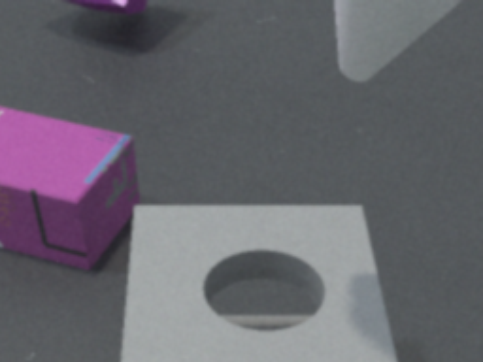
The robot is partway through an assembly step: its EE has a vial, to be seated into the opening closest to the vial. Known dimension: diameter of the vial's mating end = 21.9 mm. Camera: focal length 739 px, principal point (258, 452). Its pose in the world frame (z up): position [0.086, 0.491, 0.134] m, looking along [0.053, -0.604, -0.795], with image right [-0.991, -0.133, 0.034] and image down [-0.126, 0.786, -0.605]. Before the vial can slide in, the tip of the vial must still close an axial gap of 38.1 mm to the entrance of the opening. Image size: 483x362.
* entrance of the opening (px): (264, 288)
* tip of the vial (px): (355, 68)
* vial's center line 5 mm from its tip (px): (366, 41)
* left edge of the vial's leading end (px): (339, 64)
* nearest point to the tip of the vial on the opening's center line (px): (274, 92)
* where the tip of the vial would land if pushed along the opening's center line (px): (329, 262)

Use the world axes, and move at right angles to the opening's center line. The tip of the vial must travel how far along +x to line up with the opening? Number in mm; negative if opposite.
12

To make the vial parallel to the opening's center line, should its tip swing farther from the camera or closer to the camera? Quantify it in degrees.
closer, 13°

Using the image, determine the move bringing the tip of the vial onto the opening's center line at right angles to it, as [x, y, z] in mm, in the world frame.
[11.8, 10.2, 0.0]

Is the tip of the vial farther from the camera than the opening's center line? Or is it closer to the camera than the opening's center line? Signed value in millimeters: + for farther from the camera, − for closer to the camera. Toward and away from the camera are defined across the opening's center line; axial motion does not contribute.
10

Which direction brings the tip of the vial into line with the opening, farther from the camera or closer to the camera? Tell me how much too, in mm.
closer, 10 mm

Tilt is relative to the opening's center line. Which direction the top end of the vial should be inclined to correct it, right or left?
It should be inclined to the left.

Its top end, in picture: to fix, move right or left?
left

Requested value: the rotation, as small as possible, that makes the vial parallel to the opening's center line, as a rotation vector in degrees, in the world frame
[12, 13, 0]
